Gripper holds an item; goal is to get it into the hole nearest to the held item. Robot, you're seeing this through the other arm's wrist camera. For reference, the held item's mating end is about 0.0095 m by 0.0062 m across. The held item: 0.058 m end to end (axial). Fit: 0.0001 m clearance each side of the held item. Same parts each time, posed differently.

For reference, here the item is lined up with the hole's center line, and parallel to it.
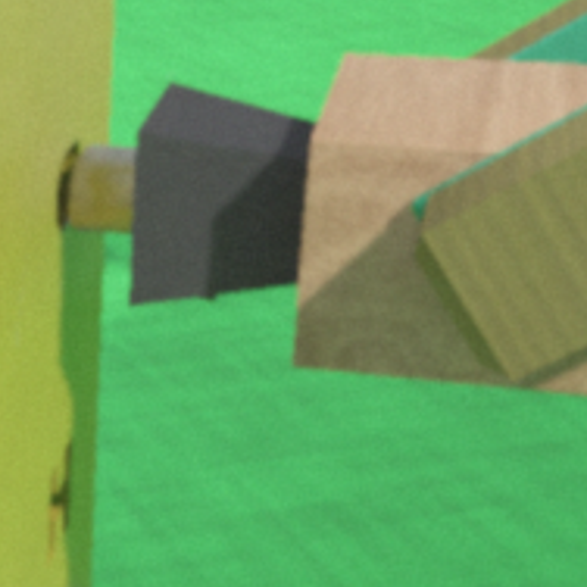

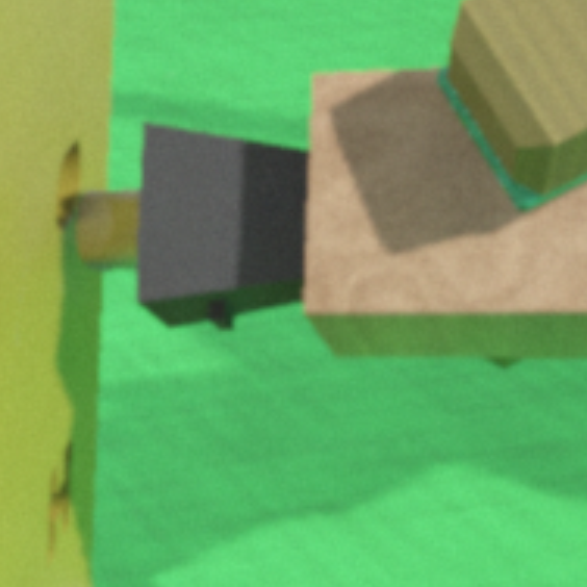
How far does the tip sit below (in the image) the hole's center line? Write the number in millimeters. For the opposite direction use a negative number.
3.7
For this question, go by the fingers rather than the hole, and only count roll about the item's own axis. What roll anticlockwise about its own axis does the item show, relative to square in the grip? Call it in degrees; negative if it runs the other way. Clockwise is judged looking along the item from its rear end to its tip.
11
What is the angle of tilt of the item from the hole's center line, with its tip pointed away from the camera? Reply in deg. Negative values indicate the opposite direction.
2
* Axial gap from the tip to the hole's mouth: 1.7 mm

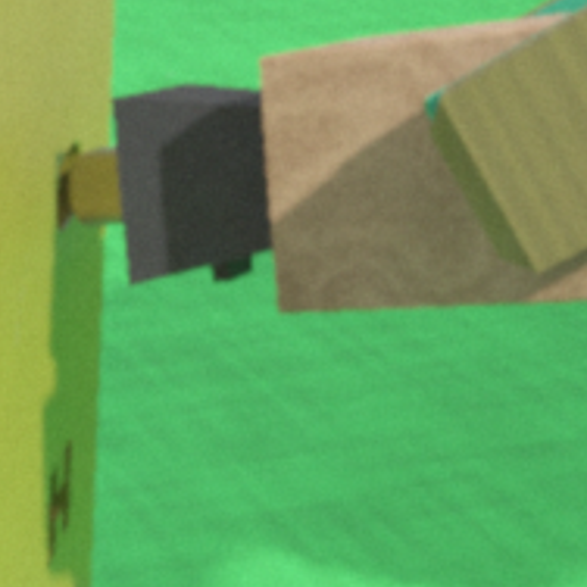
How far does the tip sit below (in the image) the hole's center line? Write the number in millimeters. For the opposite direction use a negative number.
-0.1
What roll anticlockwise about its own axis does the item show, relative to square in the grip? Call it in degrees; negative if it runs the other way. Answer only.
-1
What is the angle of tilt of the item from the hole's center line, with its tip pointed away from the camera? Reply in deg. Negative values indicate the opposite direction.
14
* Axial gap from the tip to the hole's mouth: 2.5 mm

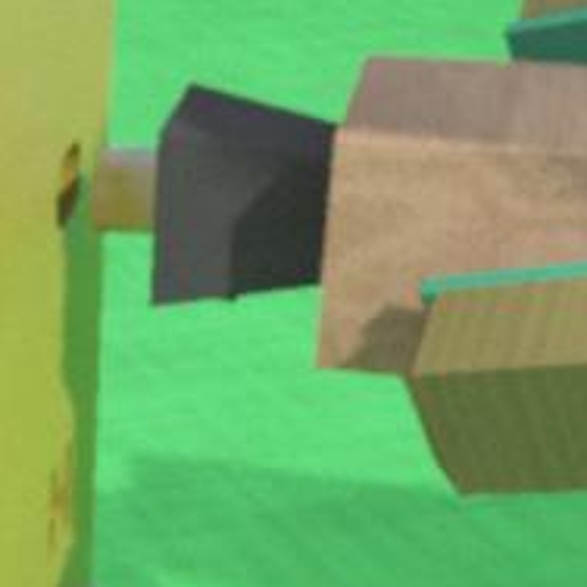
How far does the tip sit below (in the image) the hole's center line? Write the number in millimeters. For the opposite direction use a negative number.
0.0
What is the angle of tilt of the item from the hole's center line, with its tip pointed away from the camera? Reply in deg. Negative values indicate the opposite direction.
0
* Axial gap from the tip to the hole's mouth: 2.7 mm

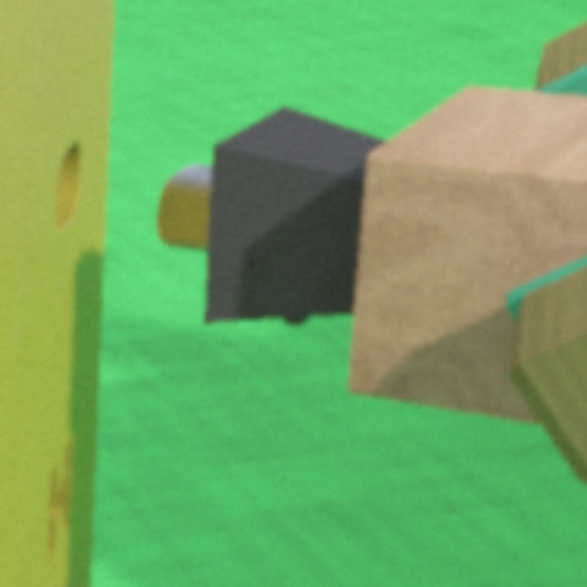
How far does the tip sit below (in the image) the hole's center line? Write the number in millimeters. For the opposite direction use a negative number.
0.9
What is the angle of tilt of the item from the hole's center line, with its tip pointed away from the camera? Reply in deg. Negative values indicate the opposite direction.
13
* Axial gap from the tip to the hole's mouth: 9.0 mm

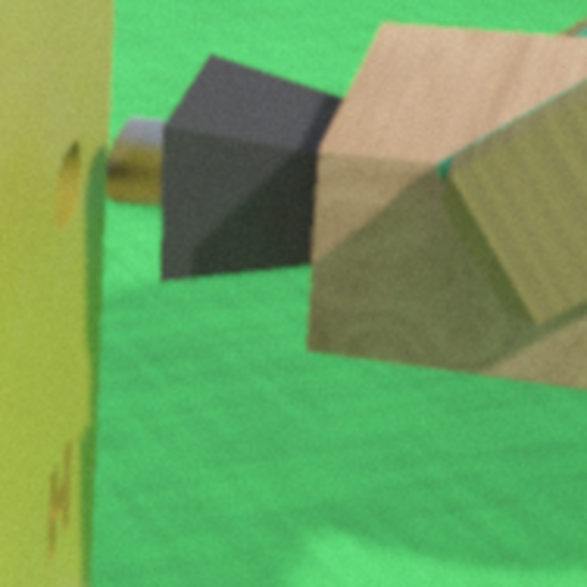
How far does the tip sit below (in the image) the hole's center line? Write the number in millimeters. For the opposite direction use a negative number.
-2.5
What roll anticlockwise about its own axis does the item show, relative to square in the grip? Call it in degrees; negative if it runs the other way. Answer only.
16
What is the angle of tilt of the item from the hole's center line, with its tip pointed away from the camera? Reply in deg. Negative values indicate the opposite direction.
5
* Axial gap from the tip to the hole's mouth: 2.4 mm

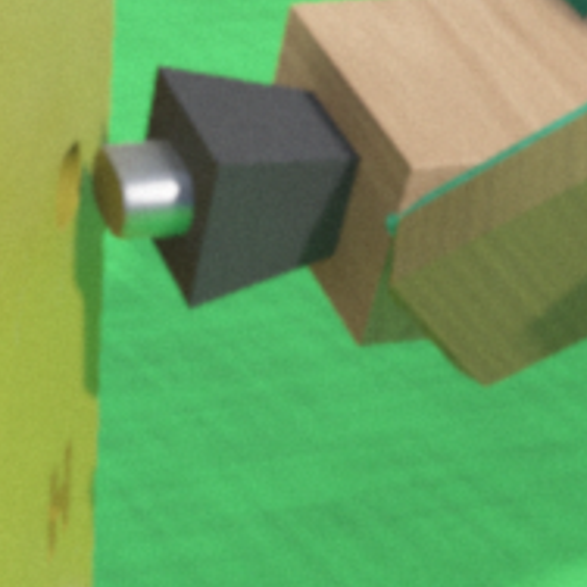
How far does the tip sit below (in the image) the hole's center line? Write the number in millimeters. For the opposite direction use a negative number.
0.3
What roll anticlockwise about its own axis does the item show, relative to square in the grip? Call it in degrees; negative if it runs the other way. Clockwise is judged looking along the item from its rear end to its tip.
-2
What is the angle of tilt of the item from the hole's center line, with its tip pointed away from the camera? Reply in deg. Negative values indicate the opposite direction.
-29
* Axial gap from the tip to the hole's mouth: 2.9 mm

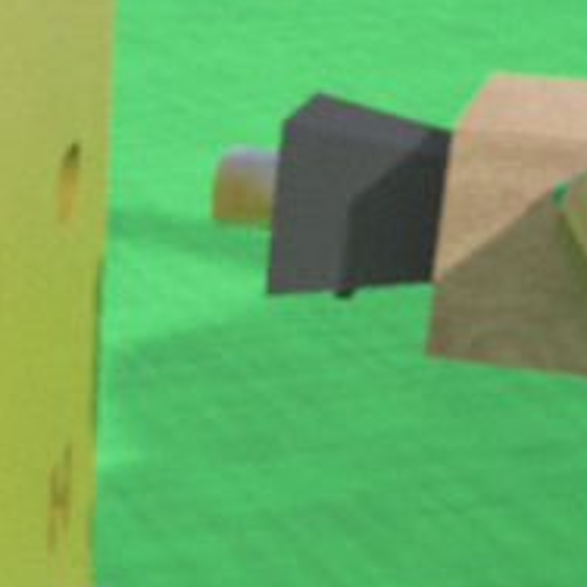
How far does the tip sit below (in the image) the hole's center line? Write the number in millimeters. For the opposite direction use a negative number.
-1.0
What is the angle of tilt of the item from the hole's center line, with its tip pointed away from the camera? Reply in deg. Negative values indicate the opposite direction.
5
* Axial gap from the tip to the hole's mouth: 11.8 mm
